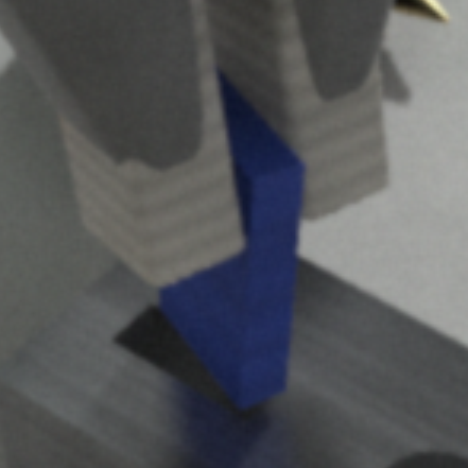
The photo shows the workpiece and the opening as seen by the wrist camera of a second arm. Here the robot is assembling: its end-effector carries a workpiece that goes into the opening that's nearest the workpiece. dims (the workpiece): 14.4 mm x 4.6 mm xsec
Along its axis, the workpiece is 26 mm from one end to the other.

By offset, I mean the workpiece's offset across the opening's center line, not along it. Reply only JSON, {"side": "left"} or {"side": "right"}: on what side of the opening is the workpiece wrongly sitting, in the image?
{"side": "right"}

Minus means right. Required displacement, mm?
2 mm

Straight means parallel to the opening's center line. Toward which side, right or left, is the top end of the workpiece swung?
right

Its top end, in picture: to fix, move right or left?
left

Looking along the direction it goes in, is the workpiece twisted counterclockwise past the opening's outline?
No.
